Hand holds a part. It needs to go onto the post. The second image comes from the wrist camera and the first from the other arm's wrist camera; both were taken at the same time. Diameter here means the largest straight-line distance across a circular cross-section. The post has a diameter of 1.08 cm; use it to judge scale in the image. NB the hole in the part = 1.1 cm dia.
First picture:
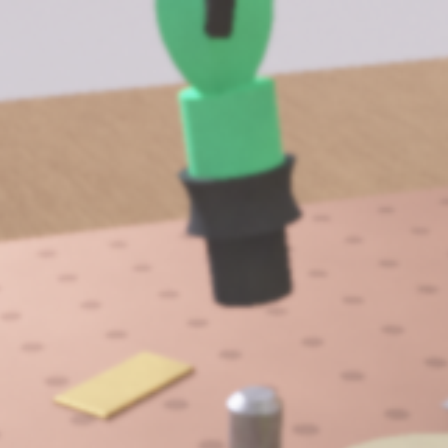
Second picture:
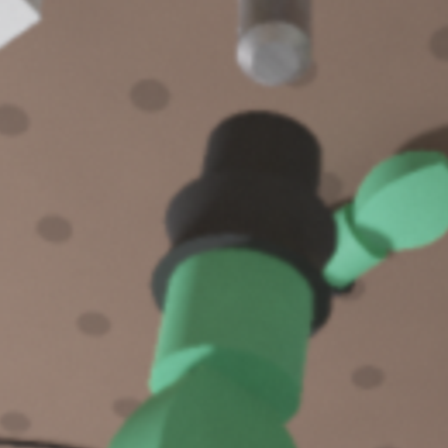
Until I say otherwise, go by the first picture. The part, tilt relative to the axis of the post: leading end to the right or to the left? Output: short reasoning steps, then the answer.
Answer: Leading end at [253, 295]
30 mm back along its center line: [232, 136]
If it were straight, that would be at [256, 137]
The difference has a component of 24.1 px to the left
At about 5.55 px/mm, that's 24.1 / 5.55 = 4.3 mm
Its tail end leans asin(4.3 / 30) = 8° that way, so its leading end points to the right
=> Right

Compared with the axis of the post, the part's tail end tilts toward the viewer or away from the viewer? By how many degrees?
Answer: 4° away
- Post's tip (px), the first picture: [256, 393]
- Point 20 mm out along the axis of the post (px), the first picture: [258, 296]
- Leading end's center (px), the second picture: [264, 151]
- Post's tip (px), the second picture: [274, 62]
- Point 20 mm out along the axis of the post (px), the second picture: [273, 148]
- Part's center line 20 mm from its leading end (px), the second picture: [245, 267]
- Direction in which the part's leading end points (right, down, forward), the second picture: [0.15, -0.76, 0.63]
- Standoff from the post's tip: 19.8 mm
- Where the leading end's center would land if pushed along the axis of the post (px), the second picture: [266, 67]
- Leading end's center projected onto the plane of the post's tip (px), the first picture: [251, 391]
